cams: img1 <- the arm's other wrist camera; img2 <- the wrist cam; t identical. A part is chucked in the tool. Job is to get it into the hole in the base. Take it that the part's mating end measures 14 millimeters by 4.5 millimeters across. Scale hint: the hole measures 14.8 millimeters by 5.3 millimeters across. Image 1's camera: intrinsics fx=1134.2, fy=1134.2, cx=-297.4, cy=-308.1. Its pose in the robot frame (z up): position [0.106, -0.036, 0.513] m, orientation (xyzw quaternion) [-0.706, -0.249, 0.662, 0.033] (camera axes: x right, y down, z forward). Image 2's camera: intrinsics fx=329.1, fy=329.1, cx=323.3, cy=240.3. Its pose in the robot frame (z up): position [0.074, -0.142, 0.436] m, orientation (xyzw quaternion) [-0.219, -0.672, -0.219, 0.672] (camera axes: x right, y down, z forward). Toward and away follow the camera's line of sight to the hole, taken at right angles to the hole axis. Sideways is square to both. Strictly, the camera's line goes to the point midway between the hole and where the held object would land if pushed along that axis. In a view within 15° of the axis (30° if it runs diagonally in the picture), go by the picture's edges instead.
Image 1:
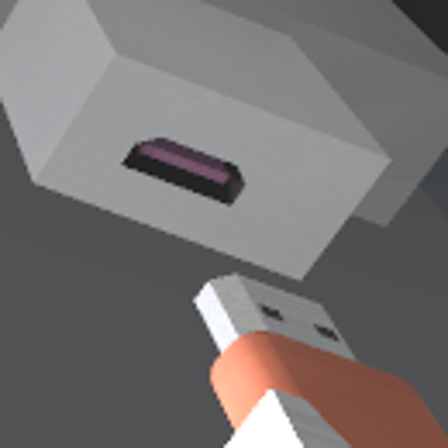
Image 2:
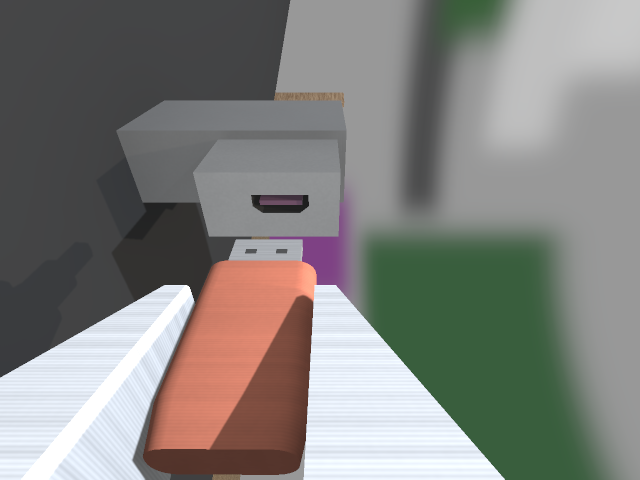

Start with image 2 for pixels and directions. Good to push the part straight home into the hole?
Yes. It's lined up and straight, so push it straight in.
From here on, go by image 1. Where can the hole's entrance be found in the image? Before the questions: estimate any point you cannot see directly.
[188, 168]
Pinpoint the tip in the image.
[265, 303]
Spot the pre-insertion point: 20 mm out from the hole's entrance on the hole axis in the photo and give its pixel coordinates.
[270, 311]
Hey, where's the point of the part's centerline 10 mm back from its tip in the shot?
[317, 392]
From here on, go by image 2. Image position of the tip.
[270, 247]
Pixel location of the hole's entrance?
[280, 204]
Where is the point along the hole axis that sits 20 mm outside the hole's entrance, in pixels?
[270, 251]
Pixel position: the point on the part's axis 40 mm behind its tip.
[224, 454]
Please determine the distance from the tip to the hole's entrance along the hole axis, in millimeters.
18.8 mm
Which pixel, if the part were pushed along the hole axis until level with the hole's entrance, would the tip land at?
[279, 203]
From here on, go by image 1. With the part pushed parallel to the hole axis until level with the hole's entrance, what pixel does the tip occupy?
[188, 170]
